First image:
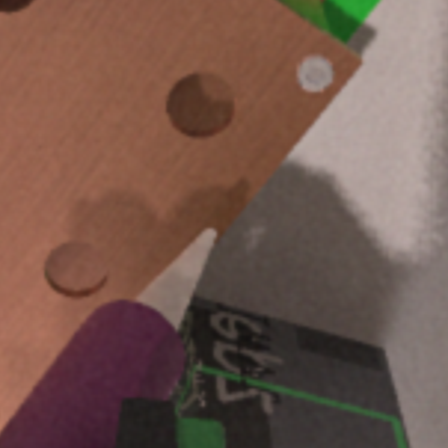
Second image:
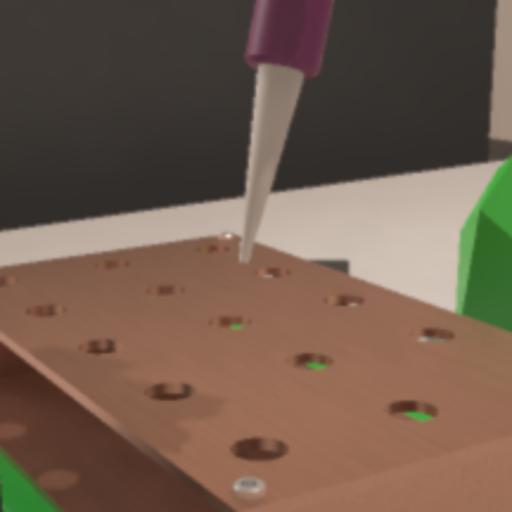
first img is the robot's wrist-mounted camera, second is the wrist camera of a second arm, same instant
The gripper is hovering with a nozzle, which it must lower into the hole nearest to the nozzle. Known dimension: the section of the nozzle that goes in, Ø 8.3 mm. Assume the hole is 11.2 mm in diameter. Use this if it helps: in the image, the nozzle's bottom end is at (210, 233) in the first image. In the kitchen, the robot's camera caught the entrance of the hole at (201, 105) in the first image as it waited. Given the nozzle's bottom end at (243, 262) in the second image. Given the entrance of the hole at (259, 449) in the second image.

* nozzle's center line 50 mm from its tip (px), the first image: (92, 408)
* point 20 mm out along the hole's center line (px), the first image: (207, 163)
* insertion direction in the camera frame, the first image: [-0.02, -0.63, 0.77]
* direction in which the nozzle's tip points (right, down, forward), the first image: [0.30, -0.54, 0.78]
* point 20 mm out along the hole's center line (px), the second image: (258, 348)
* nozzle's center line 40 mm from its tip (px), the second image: (287, 41)
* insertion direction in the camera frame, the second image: [0.02, 0.95, 0.31]
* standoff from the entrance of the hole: 36 mm
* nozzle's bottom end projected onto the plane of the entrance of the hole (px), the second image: (245, 446)
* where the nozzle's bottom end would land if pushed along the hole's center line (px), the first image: (199, 123)
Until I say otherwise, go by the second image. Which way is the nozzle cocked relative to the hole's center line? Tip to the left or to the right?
left
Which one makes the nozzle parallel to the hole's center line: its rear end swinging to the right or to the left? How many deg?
left, 12 deg
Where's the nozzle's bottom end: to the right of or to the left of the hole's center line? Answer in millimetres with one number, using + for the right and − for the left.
-3
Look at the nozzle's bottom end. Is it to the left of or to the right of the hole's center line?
left
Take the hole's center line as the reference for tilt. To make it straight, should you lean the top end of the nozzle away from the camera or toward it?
toward
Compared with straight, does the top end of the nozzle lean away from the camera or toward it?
away
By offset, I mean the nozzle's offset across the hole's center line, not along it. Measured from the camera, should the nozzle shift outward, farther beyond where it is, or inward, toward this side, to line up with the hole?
Inward
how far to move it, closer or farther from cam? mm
closer, 1 mm
